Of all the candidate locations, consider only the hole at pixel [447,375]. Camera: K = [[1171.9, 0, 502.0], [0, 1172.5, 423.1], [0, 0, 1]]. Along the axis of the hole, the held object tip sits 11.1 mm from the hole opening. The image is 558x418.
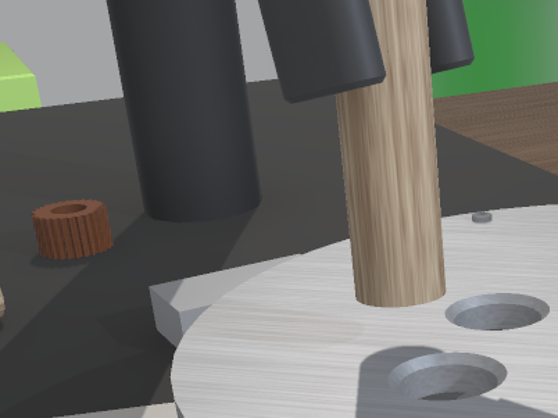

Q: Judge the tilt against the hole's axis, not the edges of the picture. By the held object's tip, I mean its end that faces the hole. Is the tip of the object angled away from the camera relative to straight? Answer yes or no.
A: no
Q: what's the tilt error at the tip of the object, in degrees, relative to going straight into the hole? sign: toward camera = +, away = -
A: +3°
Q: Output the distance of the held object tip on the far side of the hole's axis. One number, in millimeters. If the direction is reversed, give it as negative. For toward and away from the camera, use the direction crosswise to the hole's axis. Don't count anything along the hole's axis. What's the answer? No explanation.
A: 15.9
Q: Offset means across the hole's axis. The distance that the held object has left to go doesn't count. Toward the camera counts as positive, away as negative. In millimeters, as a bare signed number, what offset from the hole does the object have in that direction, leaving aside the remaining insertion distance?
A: -15.9
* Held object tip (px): x=400, y=294
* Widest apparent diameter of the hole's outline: 100 px
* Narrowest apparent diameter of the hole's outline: 40 px
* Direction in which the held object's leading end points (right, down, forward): [0.05, 0.92, 0.38]
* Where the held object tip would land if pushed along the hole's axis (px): x=405, y=346
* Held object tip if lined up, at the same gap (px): x=443, y=320
